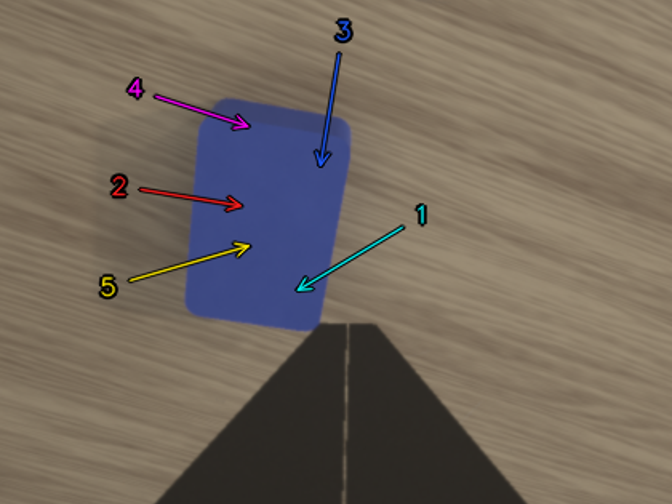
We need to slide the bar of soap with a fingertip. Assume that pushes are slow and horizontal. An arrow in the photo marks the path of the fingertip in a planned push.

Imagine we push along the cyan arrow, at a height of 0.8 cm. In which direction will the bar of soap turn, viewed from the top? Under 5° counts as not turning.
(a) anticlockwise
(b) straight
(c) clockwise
c
